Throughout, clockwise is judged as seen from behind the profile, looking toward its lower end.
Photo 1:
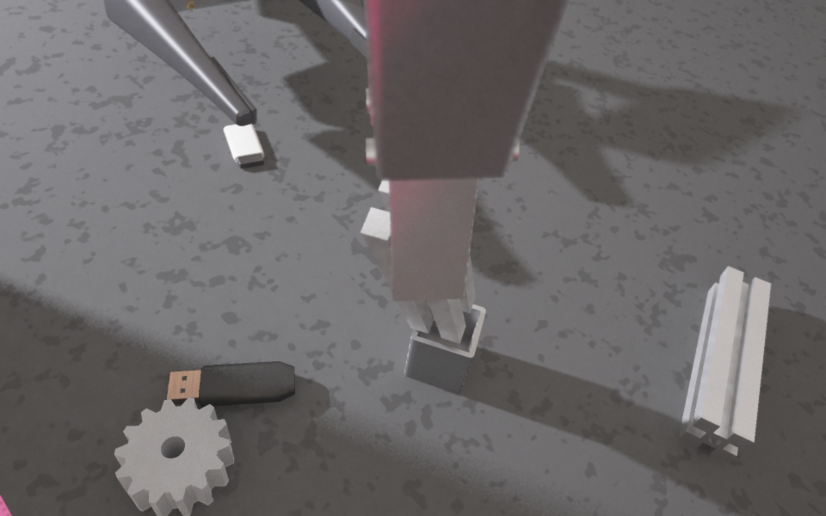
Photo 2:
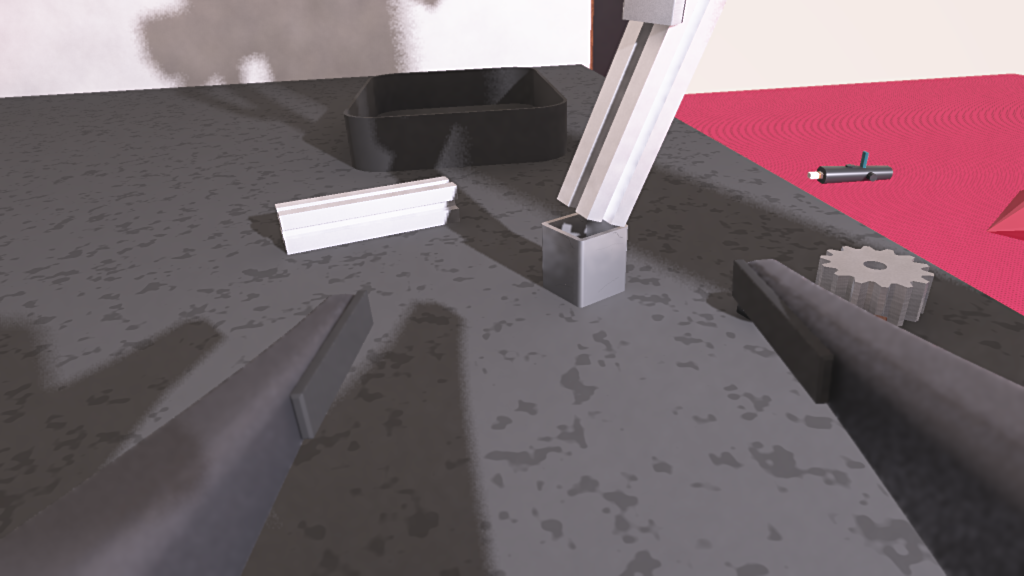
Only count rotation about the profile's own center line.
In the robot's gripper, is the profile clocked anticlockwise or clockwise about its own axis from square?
clockwise
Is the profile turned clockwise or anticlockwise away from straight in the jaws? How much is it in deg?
clockwise, 25.8°
